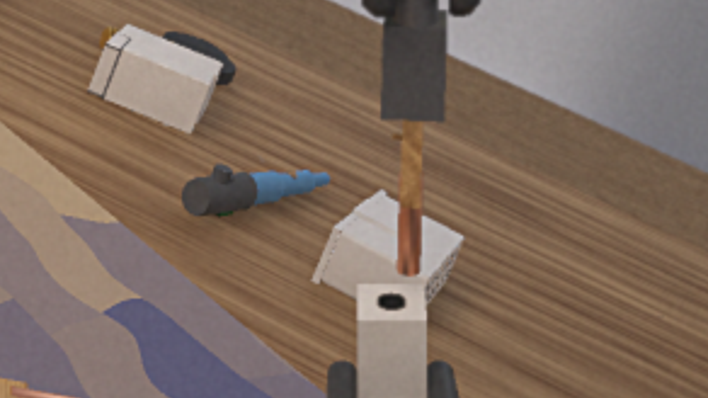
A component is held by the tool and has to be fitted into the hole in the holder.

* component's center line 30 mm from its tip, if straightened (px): (410, 38)
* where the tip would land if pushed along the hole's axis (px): (408, 286)
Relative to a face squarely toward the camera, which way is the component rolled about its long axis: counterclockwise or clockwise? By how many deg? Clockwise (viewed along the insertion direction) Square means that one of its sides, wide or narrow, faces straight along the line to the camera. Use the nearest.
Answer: Unclear from this view: probably between 31° clockwise and 4° counterclockwise. I'd look again from closer, or from another side.
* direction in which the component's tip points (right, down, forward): [-0.02, 0.98, 0.19]
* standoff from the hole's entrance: 2.3 mm
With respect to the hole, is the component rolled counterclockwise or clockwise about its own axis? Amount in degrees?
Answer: Hard to tell from this view: somewhere between 23° clockwise and 11° counterclockwise. I'd look again from closer, or from another side.
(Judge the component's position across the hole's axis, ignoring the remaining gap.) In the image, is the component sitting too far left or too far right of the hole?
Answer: Right
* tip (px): (408, 269)
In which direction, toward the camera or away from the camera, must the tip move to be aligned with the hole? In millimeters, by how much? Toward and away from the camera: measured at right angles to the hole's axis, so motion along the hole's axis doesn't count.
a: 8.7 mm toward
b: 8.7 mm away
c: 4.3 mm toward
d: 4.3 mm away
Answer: c
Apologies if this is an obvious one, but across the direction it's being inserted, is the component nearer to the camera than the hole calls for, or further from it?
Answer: further
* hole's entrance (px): (391, 301)
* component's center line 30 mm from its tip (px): (415, 39)
